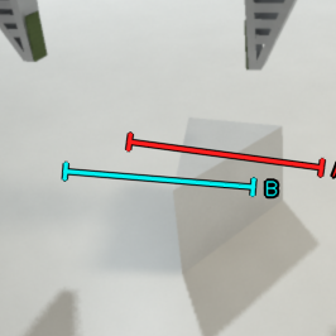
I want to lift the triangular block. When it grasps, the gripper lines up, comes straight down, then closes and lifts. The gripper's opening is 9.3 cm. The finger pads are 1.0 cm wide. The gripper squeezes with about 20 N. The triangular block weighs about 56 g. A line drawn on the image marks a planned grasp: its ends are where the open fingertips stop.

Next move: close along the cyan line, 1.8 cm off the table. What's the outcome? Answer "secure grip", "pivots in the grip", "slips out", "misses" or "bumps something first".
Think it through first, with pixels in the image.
Open fingertips: [65, 171] and [253, 187]
Way in: a finger hits the triangular block at [256, 140].
Answer: bumps something first
